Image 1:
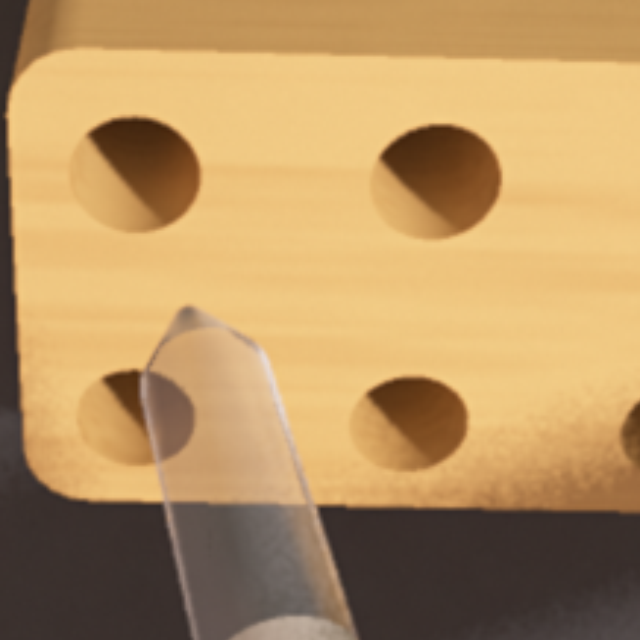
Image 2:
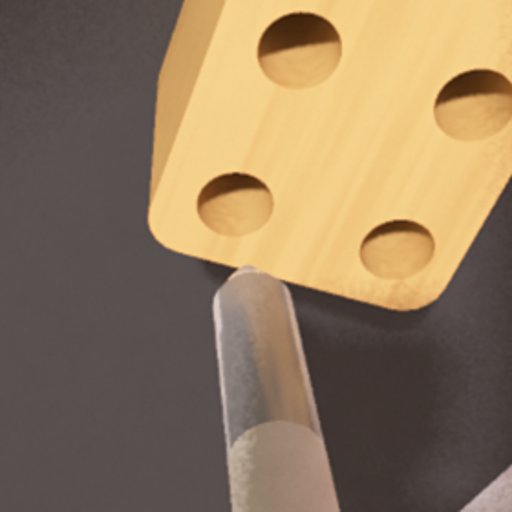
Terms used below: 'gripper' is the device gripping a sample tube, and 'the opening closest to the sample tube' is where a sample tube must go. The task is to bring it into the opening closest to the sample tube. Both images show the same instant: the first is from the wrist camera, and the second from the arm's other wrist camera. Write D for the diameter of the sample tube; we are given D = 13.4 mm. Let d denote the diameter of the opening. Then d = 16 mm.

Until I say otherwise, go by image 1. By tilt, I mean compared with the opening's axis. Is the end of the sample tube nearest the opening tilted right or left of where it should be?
left
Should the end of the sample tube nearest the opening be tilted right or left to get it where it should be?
right
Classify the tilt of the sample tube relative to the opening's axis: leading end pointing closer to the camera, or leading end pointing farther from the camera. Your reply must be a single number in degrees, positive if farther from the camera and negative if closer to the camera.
+1
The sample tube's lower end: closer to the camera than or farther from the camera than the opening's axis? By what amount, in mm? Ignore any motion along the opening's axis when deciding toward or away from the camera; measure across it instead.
Closer, 1 mm
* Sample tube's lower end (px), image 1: (188, 318)
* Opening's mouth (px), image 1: (135, 175)
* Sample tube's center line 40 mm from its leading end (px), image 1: (254, 563)
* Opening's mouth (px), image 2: (235, 205)
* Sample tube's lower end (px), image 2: (247, 272)
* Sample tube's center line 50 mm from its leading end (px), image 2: (274, 441)
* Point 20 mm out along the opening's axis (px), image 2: (237, 263)
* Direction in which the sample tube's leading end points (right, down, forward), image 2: [-0.04, -0.47, 0.88]
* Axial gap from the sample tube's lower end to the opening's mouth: 32 mm
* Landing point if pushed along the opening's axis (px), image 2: (242, 176)
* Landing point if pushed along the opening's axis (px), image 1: (193, 170)
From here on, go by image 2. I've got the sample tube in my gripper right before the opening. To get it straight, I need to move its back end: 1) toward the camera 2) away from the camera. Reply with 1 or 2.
2
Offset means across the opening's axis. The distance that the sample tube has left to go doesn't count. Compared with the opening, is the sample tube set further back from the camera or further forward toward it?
Further forward
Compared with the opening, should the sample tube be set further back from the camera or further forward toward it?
Further back
